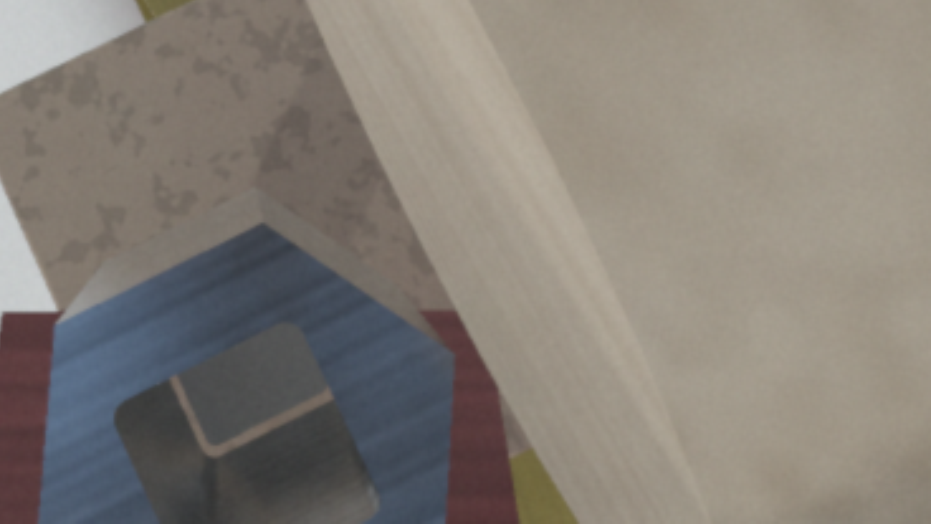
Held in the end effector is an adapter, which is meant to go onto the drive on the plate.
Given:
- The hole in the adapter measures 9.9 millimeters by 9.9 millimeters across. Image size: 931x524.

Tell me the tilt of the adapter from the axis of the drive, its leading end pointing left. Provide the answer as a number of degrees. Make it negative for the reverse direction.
0

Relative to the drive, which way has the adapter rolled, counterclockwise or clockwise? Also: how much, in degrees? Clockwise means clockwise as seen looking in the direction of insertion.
0°

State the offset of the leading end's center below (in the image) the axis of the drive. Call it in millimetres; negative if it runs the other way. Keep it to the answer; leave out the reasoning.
0

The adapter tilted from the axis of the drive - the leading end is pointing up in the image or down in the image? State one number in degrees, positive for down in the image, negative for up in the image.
-6

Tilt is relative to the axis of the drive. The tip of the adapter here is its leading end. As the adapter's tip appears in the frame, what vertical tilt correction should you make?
Tip tilted down

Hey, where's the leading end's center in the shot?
[243, 357]

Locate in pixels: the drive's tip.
[242, 355]

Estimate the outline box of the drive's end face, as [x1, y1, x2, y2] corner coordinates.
[152, 263, 331, 449]

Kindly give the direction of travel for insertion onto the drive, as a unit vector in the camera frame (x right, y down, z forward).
[0.00, 0.24, 0.97]

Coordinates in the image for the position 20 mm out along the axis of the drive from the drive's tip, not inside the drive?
[242, 363]

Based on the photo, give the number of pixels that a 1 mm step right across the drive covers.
14.1

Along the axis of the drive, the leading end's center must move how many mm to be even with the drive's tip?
Unclear when looking along the axis: about 2 to 17 mm. A side view would help.

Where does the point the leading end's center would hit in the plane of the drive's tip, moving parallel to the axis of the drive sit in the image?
[243, 353]

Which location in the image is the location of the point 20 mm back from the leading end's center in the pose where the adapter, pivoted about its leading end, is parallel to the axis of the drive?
[243, 366]

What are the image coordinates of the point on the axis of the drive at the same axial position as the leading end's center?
[242, 359]
